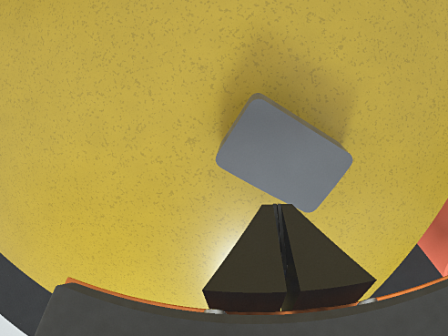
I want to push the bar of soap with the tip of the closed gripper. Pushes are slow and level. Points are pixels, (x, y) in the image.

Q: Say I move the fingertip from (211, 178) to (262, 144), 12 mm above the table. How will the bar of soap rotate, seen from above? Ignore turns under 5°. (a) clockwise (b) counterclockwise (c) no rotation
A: a
